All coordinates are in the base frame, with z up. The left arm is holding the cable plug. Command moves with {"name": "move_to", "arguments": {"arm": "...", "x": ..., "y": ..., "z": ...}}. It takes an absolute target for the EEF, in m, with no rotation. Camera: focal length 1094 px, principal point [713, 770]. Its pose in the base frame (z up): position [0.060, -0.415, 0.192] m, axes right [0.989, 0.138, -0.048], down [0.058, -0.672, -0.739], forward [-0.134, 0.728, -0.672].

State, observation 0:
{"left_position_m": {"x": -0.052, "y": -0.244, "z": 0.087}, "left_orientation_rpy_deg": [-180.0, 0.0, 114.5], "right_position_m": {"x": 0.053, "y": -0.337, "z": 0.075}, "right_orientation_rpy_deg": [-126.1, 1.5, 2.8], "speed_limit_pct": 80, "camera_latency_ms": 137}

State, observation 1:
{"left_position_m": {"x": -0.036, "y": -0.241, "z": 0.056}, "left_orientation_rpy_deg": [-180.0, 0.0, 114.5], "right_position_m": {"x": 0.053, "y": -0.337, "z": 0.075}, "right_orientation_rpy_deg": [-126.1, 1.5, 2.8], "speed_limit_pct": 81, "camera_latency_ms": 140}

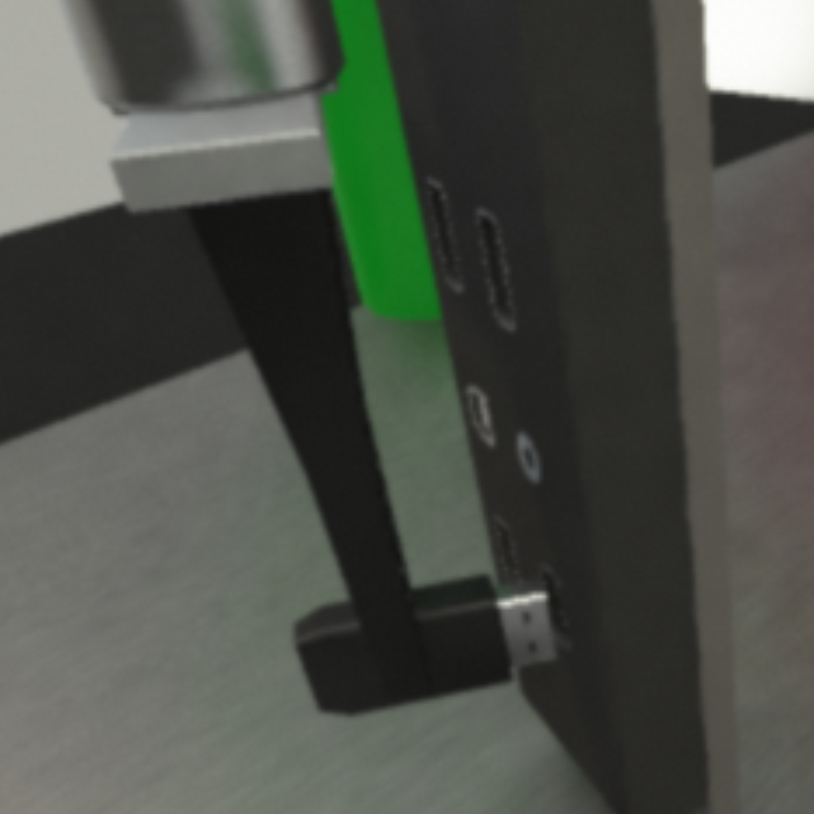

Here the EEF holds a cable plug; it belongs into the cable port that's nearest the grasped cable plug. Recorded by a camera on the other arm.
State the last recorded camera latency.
140 ms

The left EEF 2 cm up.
{"name": "move_to", "arguments": {"arm": "left", "x": -0.036, "y": -0.241, "z": 0.076}}
